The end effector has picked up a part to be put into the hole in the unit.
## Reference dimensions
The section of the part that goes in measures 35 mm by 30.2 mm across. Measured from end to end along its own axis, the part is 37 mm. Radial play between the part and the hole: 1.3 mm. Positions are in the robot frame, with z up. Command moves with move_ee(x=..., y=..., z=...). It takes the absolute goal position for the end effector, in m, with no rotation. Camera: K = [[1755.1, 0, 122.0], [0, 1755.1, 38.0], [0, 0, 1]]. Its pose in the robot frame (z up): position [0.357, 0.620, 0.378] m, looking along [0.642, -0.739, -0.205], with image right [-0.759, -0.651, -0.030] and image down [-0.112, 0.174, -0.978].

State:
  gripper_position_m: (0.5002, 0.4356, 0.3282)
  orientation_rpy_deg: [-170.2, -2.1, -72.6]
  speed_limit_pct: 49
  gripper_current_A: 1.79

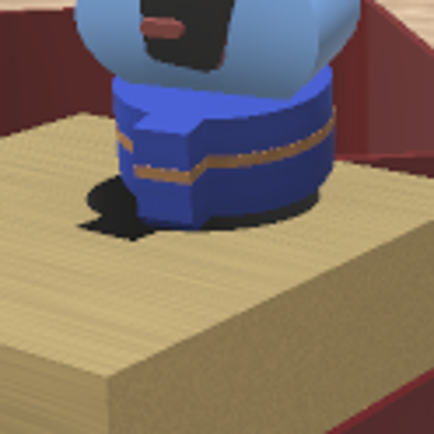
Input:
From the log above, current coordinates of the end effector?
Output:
(0.5002, 0.4356, 0.3282)
